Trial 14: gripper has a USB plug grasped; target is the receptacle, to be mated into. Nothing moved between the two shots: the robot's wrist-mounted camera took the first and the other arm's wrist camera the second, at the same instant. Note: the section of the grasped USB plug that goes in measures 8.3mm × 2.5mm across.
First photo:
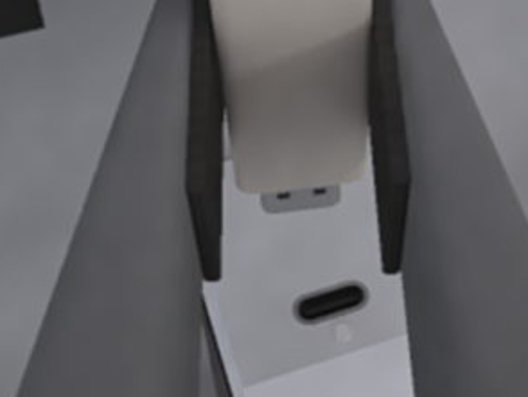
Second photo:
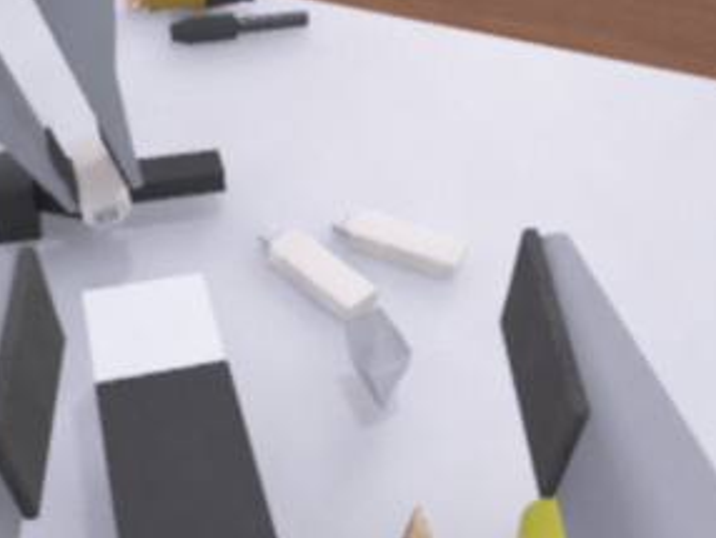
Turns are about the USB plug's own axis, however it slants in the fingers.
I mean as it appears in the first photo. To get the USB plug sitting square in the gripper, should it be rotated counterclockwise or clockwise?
Clockwise
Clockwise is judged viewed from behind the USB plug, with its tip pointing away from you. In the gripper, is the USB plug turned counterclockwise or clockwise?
Counterclockwise
